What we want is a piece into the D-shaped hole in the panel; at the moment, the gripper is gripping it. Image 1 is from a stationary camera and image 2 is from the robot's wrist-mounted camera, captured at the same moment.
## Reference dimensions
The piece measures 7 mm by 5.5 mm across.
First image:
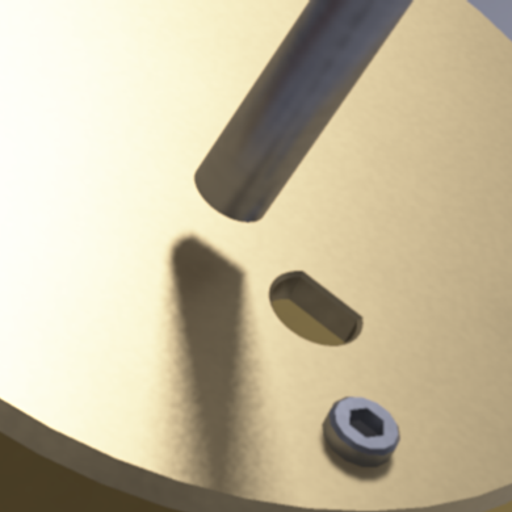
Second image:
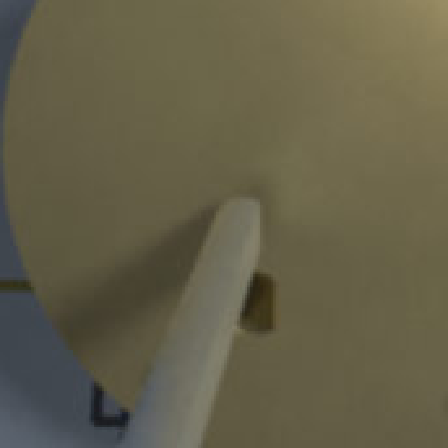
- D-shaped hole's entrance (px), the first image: (316, 308)
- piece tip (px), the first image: (228, 194)
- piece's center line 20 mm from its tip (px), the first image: (346, 22)
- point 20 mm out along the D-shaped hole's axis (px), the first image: (409, 142)
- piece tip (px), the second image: (243, 224)
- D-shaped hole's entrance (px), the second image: (254, 303)
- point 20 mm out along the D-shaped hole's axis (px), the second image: (207, 366)
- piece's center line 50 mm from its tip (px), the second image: (168, 436)
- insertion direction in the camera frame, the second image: [0.10, -0.13, 0.99]
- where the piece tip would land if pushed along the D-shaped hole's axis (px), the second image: (252, 214)
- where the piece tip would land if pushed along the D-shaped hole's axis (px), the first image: (211, 229)
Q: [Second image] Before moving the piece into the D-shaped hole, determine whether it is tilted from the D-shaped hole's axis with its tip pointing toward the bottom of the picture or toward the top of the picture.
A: up
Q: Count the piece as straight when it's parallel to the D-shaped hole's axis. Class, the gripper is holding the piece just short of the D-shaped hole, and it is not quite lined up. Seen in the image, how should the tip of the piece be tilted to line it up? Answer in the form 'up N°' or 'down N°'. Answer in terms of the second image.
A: down 4°
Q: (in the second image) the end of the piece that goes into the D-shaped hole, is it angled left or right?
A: left
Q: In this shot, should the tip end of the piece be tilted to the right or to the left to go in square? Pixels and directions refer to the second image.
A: It should be tilted to the right.
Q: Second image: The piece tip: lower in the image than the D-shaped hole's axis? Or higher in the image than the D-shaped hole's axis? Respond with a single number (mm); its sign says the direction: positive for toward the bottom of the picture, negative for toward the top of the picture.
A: -11
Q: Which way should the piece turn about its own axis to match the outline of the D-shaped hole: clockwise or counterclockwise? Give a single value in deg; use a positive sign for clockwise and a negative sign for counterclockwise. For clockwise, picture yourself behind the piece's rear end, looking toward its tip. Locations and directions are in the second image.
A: 0
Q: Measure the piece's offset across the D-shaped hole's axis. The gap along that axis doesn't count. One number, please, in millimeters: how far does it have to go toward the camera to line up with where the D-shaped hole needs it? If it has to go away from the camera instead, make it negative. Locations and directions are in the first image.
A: +3 mm
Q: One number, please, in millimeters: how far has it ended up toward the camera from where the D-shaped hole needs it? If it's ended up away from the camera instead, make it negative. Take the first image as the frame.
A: -3 mm
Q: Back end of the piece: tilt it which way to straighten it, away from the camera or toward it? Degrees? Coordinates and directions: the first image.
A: Toward the camera, 7°
